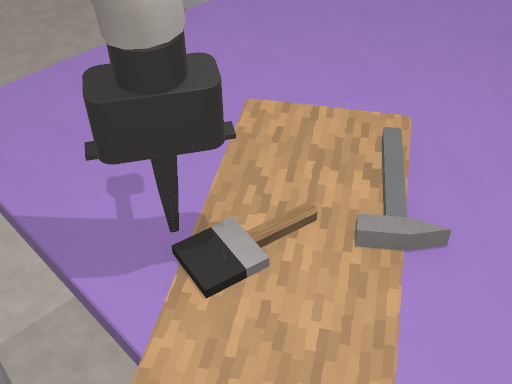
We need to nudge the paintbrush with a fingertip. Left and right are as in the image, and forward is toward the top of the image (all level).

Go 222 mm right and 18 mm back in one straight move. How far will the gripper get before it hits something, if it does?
About 27 mm
